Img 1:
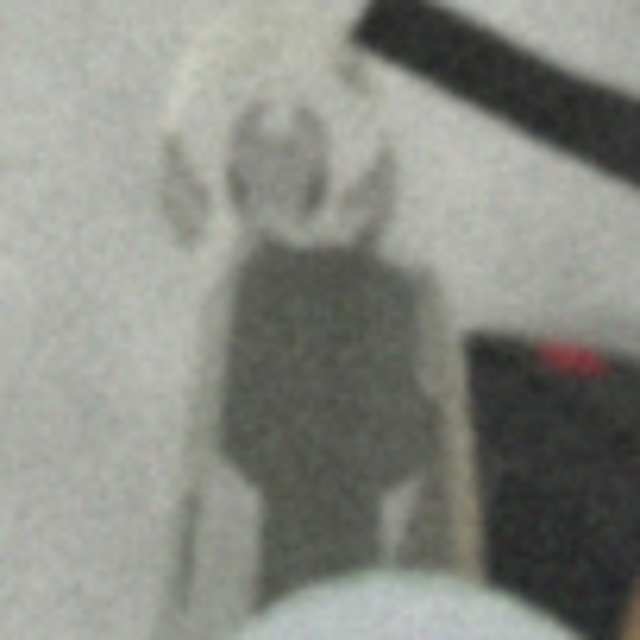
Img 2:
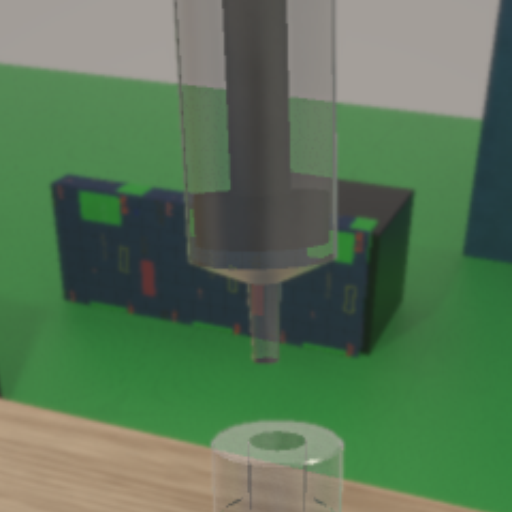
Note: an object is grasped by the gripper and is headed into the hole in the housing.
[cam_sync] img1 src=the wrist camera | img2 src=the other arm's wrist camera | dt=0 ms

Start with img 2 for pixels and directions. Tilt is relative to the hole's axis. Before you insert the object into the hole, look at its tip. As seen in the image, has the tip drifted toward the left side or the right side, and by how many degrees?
The right side, 2 degrees
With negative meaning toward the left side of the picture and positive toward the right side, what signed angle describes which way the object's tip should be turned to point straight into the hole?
-2°
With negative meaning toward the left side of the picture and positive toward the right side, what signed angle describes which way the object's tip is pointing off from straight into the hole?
+2°
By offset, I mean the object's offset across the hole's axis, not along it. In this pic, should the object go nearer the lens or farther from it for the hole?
Farther
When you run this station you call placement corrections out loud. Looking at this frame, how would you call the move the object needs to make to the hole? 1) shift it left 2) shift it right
2
